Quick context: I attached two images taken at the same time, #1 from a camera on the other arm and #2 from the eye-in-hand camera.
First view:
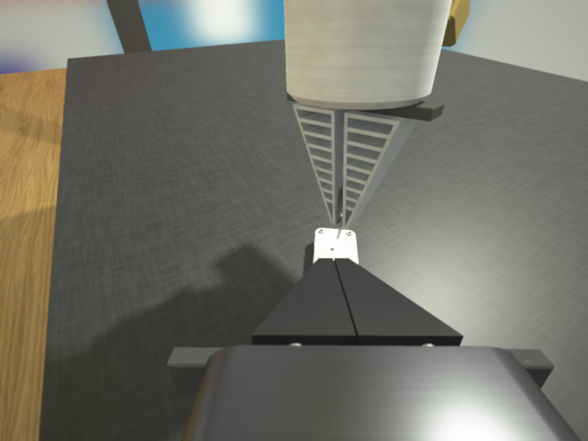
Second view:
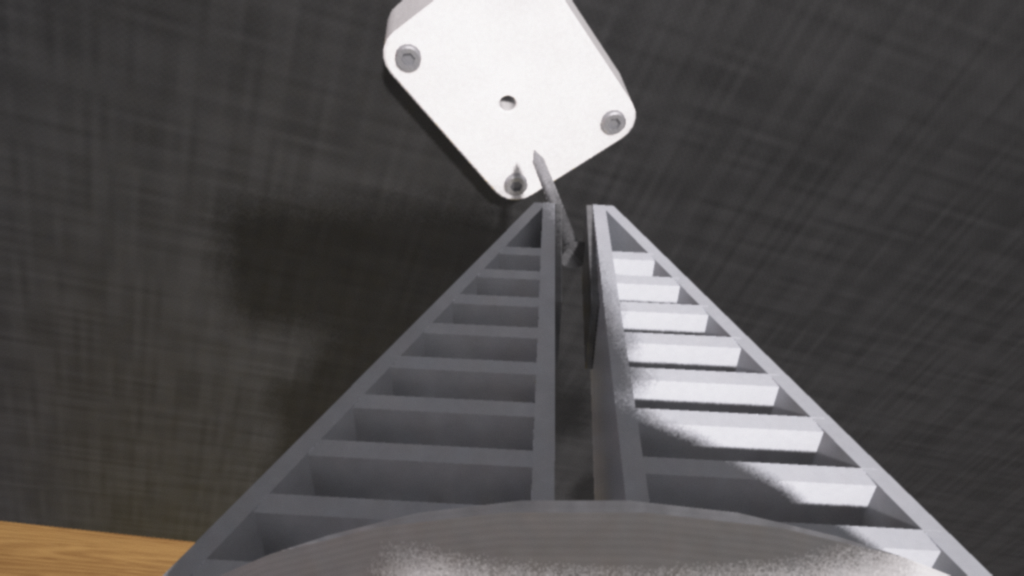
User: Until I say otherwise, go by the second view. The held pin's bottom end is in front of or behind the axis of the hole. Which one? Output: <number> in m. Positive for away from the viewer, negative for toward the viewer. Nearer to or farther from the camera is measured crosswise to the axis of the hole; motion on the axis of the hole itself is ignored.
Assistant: 0.0028
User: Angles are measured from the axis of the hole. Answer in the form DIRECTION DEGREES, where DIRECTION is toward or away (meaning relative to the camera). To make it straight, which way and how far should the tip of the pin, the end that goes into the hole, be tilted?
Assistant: away 7
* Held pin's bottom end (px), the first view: (337, 239)
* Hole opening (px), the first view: (332, 249)
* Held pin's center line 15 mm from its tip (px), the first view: (340, 229)
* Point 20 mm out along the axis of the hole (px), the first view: (334, 233)
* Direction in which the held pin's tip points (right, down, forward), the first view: [-0.05, 0.62, 0.79]
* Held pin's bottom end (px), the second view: (534, 150)
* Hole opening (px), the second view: (507, 104)
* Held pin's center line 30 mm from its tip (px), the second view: (573, 250)
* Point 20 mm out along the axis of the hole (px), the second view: (514, 151)
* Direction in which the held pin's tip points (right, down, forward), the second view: [-0.21, -0.71, 0.67]
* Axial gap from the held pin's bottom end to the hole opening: 0.0164 m
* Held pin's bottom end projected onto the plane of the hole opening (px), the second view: (527, 112)
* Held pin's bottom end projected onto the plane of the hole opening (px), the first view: (334, 253)
